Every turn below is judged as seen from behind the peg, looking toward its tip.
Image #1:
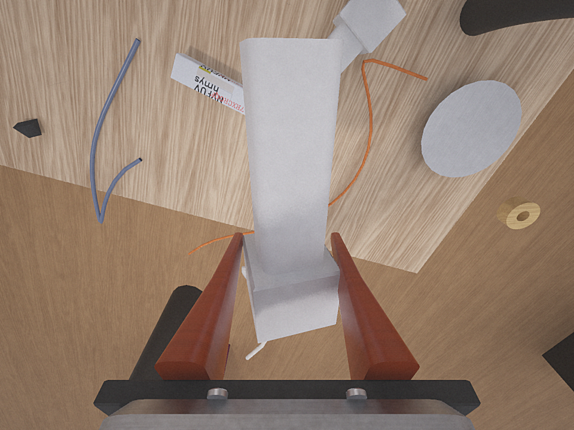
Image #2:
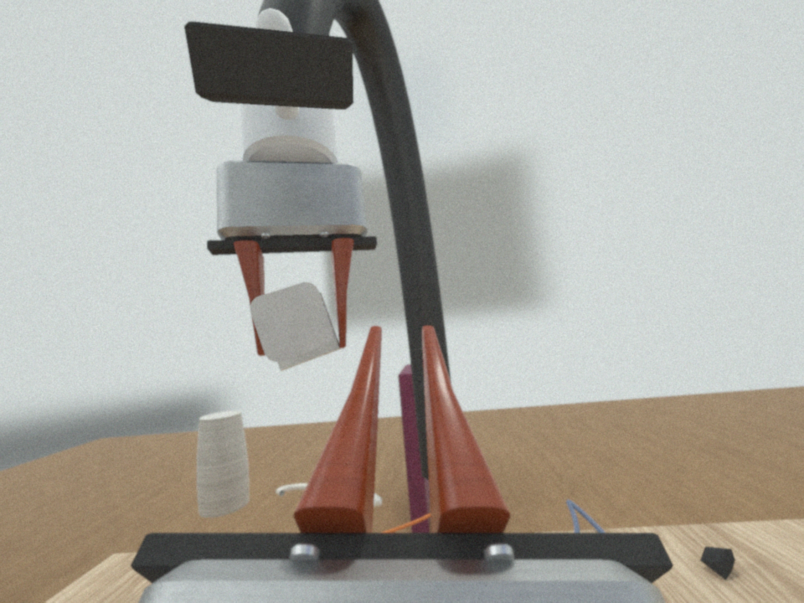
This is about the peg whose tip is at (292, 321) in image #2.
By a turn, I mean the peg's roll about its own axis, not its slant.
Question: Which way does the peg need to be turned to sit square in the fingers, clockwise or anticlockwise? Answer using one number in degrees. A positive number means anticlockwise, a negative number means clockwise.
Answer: 15
